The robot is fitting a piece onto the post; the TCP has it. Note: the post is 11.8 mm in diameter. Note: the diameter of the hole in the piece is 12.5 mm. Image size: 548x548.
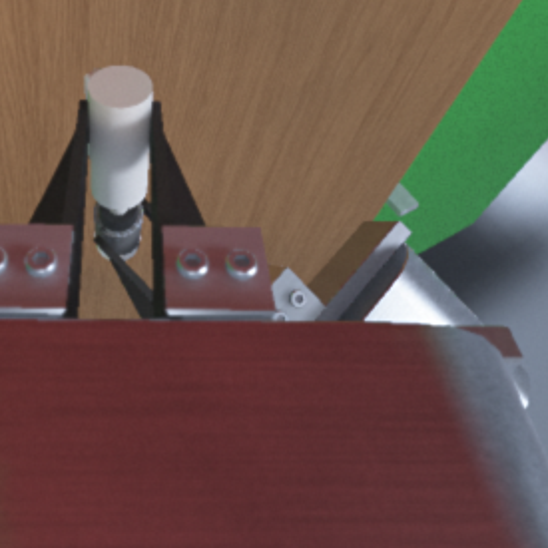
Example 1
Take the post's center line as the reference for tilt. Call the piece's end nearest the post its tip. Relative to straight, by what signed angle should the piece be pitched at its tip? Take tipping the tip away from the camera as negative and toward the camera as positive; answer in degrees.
-22°
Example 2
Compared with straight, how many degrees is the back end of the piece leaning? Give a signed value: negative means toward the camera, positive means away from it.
+22°
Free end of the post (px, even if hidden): [118, 199]
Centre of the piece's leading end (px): [119, 188]
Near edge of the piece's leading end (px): [118, 210]
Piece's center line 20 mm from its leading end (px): [119, 134]
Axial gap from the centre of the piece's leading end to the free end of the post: 10.7 mm
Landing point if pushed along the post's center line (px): [118, 200]
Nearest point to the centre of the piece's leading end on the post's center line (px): [118, 187]
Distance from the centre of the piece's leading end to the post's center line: 0.3 mm
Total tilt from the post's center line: 22°
